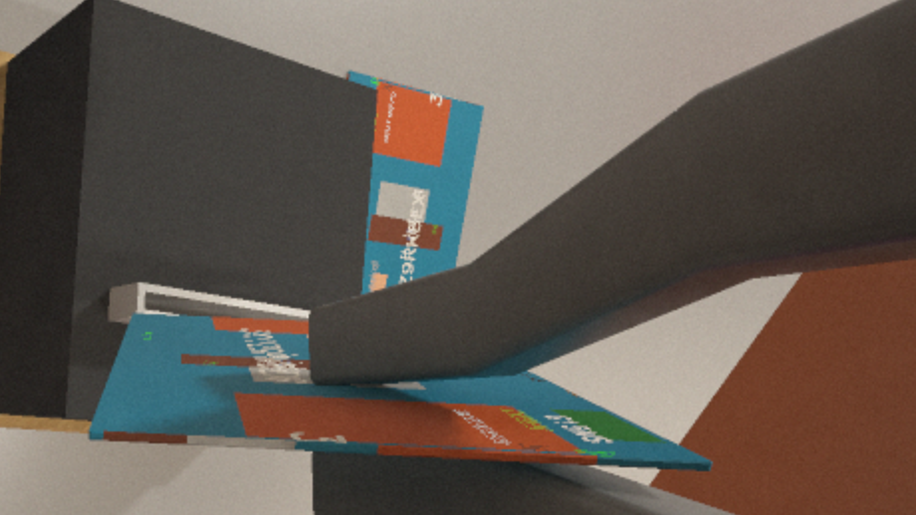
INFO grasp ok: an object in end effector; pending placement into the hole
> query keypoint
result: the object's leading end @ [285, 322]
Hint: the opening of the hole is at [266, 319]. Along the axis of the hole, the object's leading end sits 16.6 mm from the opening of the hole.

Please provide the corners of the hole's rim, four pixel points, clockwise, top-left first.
[145, 291], [370, 328], [369, 343], [143, 309]

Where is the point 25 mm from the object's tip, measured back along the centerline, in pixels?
[303, 344]

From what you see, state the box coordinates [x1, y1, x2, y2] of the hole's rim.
[143, 291, 370, 343]

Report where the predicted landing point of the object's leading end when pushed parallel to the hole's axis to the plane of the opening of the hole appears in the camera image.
[229, 328]

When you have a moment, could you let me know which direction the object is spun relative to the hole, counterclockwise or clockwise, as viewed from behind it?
Counterclockwise

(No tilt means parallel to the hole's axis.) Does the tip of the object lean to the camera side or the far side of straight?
It leans to the far side, by 34°.

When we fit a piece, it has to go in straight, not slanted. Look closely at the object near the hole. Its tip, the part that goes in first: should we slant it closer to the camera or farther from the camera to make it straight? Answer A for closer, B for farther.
A

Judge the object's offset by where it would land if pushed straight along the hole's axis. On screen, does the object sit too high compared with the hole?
No

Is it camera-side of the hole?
Yes.

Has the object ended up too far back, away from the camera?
No

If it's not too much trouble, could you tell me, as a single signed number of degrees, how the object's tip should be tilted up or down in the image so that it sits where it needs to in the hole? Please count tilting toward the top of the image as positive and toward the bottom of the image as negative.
-8°
